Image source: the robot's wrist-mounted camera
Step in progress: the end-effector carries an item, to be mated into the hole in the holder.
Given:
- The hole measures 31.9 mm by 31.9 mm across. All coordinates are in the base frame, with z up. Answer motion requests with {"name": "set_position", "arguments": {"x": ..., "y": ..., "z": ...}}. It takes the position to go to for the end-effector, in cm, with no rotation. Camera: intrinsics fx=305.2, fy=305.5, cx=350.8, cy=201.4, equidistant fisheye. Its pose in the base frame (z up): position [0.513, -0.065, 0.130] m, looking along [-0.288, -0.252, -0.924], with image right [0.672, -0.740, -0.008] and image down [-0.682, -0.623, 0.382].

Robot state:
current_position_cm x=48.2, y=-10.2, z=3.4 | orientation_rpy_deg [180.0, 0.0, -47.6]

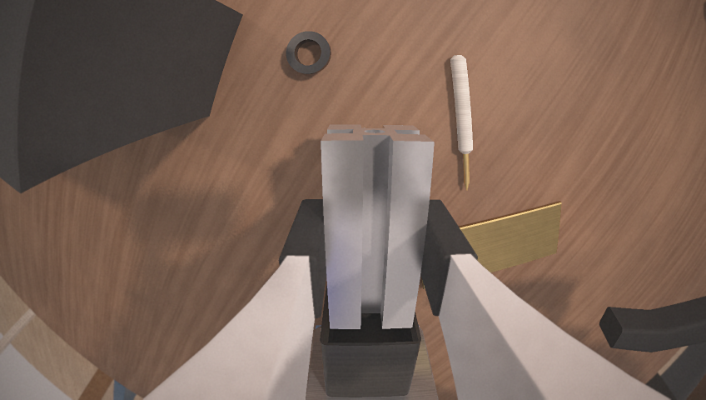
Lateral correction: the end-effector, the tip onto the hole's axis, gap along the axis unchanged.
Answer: {"name": "set_position", "arguments": {"x": 48.2, "y": -10.2, "z": 3.4}}

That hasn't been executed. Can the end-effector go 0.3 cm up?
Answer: {"name": "set_position", "arguments": {"x": 48.2, "y": -10.2, "z": 3.7}}
